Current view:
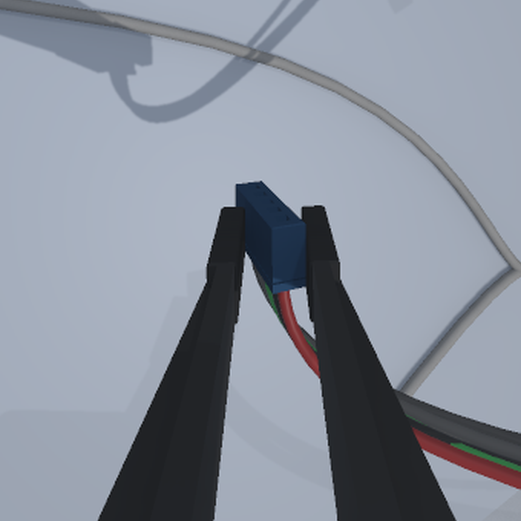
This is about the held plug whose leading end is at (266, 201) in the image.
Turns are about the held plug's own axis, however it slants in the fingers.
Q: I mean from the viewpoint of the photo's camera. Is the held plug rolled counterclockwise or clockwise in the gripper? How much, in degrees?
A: 19° counterclockwise
